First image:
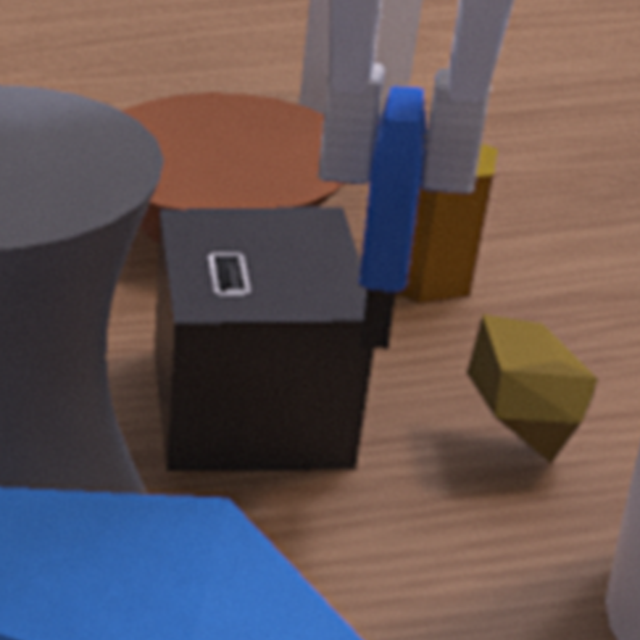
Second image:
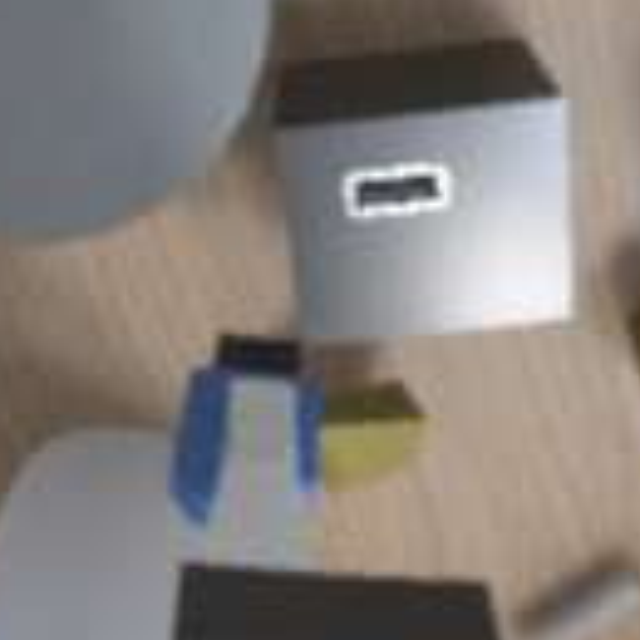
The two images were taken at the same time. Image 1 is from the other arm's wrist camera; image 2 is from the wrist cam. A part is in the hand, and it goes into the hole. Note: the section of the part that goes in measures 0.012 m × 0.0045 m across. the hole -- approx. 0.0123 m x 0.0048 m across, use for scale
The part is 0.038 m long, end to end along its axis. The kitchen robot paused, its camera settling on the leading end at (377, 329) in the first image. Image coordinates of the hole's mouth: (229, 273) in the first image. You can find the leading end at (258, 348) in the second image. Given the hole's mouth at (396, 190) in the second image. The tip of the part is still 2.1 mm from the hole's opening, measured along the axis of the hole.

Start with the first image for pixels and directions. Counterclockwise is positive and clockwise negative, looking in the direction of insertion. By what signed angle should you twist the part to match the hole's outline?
+14°
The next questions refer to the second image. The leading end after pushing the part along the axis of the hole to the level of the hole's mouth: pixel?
(258, 341)
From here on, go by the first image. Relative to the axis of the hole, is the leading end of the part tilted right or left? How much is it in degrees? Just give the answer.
Right, 1°
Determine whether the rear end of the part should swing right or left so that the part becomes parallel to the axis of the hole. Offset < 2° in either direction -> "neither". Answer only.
neither
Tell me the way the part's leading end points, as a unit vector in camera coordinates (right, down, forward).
[0.05, 0.77, 0.64]
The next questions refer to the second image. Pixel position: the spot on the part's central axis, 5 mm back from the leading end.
(256, 366)
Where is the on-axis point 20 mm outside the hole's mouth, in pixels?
(407, 257)
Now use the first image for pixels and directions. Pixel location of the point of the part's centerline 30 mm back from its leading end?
(398, 156)
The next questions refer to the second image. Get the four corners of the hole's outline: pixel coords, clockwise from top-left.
(350, 179), (440, 169), (442, 201), (353, 211)
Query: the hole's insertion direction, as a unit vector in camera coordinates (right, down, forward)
[0.06, -0.32, 0.95]
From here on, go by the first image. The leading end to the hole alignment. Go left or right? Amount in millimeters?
Left, 25.1 mm
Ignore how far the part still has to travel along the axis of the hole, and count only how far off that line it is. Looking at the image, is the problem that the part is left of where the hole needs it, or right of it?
It's right of it.
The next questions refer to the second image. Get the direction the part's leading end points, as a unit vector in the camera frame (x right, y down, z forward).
[0.06, -0.30, 0.95]
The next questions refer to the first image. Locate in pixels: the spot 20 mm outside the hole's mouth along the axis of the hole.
(237, 166)
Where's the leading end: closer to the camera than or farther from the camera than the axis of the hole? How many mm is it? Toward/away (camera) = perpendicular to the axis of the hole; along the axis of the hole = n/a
Closer, 17.4 mm
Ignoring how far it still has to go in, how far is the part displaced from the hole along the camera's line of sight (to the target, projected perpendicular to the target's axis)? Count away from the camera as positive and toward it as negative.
-17.4 mm
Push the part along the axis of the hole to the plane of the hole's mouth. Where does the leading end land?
(375, 340)
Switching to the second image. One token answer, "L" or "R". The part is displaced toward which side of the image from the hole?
L
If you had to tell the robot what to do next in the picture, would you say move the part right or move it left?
I'd say move it right.
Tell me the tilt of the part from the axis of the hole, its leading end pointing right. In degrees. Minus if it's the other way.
0
